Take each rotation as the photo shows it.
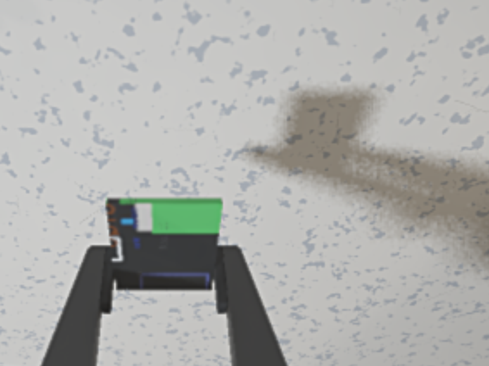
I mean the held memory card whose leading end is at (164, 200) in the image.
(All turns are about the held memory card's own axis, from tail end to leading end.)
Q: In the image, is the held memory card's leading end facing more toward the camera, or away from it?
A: Toward
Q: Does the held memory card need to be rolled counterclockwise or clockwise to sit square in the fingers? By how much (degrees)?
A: 0°
